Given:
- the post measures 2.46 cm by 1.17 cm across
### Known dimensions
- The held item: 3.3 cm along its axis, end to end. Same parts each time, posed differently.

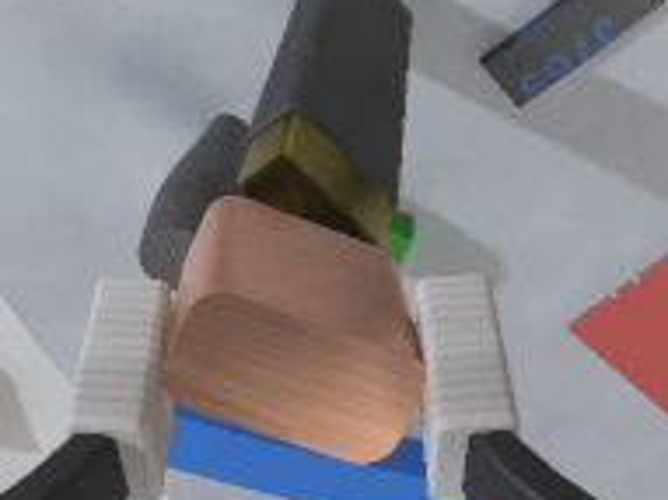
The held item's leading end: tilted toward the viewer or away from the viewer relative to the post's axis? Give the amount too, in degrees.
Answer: 13.4° away
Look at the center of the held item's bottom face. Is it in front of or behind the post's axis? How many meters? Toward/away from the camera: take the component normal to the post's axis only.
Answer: 0.0018 m behind
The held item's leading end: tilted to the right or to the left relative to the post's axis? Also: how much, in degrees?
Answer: 6.1° left
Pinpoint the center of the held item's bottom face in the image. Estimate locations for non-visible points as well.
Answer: (290, 271)

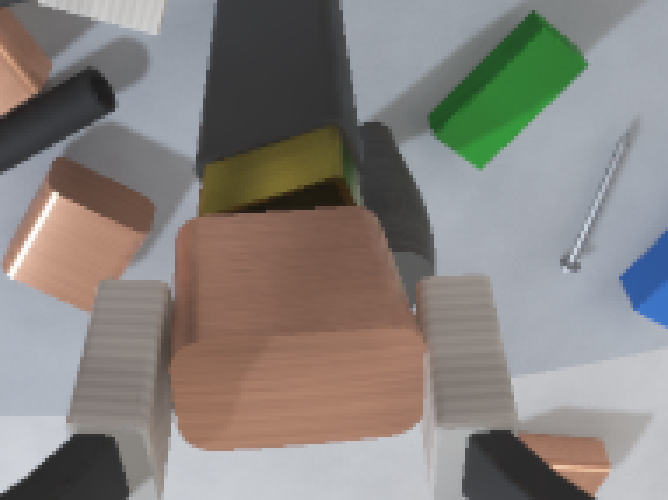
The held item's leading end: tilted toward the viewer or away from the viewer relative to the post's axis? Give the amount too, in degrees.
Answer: 9.4° away
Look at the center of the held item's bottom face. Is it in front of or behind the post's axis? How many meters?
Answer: 0.0003 m in front
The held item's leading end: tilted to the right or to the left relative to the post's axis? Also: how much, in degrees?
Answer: 3.8° left
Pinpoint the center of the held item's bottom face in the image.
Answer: (280, 261)

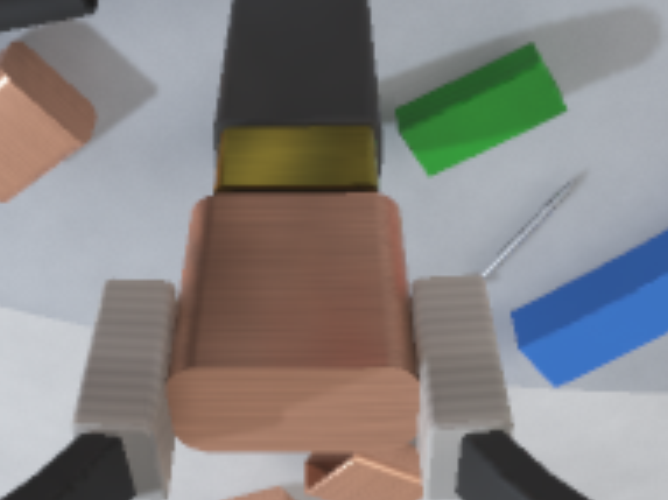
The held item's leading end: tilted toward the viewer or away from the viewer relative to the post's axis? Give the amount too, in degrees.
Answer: 0.0°
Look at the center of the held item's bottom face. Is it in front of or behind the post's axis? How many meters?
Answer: 0.0000 m
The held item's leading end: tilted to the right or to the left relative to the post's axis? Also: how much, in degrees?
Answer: 0.0°
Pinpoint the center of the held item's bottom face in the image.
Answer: (296, 237)

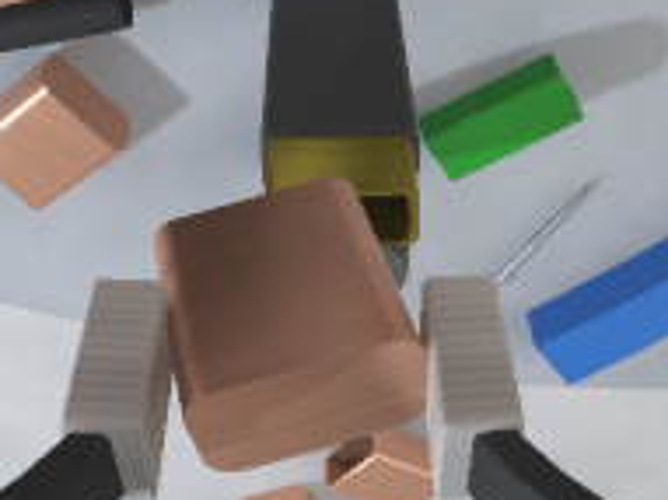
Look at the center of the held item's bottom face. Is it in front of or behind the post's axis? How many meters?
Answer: 0.0073 m in front
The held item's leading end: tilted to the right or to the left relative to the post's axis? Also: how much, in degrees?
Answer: 12.8° left
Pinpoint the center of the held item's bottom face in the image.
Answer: (261, 239)

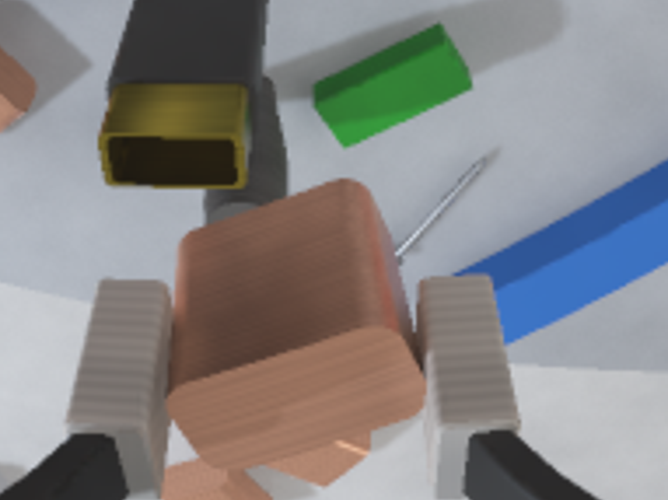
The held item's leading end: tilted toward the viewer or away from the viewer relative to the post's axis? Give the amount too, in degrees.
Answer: 7.2° away
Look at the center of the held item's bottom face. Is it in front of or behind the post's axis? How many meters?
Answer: 0.0049 m in front
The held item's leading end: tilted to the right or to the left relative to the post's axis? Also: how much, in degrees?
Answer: 3.0° left
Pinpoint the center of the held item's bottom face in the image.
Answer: (285, 248)

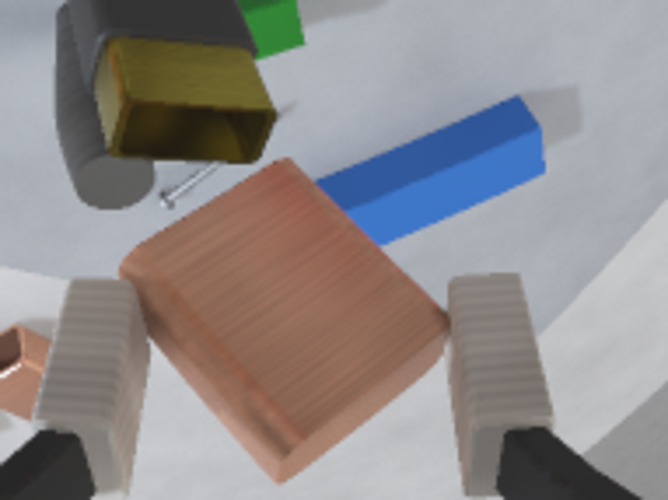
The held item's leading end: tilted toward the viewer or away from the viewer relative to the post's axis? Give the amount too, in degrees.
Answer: 15.5° toward
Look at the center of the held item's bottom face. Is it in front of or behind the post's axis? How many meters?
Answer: 0.0025 m behind
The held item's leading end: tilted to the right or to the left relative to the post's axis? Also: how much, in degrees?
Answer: 21.0° left
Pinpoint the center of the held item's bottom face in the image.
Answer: (207, 231)

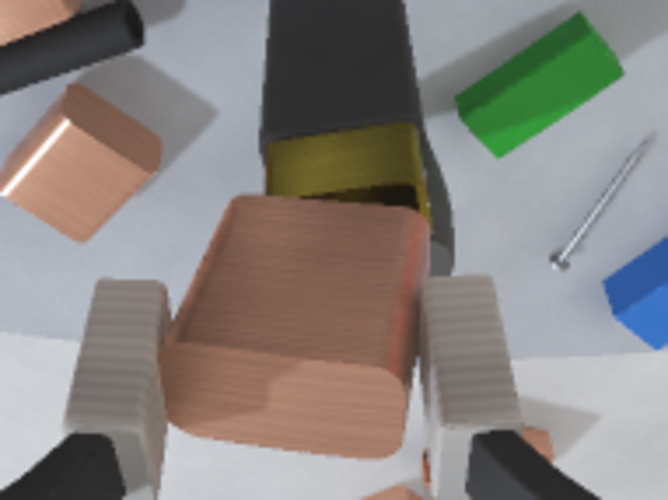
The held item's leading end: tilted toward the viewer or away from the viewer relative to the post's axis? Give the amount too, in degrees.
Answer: 5.5° away
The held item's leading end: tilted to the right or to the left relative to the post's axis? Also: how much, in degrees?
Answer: 10.5° right
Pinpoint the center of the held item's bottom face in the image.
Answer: (327, 246)

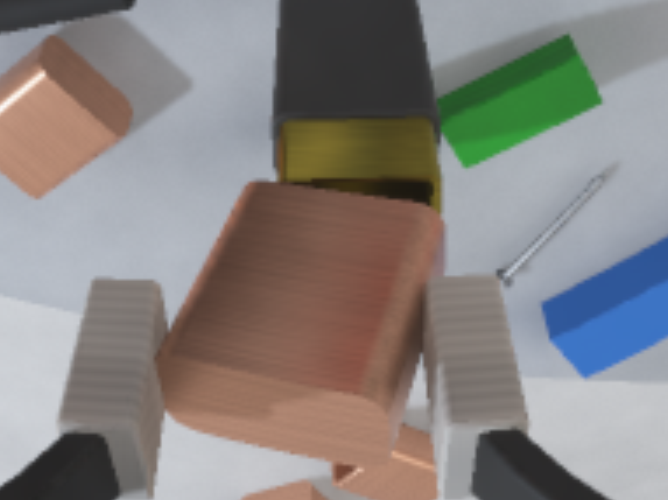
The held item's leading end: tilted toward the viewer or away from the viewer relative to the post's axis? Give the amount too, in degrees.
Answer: 4.4° toward
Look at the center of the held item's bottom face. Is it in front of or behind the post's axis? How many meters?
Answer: 0.0010 m in front
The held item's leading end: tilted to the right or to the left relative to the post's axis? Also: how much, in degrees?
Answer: 17.2° right
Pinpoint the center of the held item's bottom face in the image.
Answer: (343, 232)
